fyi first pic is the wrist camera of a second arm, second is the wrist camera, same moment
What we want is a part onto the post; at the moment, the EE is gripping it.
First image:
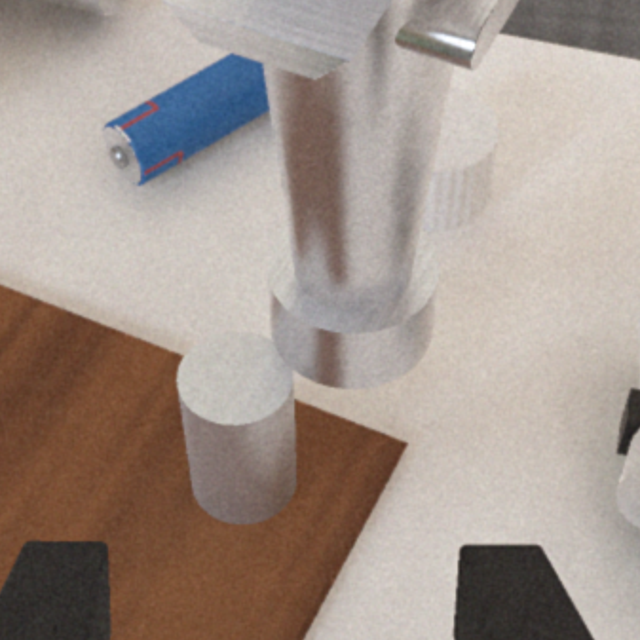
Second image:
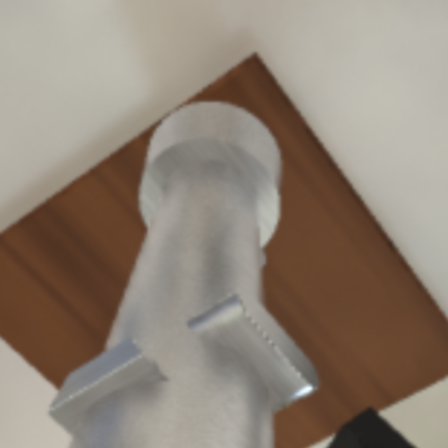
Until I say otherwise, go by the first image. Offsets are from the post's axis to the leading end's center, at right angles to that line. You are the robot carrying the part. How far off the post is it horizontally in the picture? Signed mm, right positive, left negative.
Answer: +14.0 mm
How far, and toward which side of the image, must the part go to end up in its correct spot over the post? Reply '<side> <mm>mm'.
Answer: left 14.0mm
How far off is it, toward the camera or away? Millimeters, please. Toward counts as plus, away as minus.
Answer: -7.2 mm
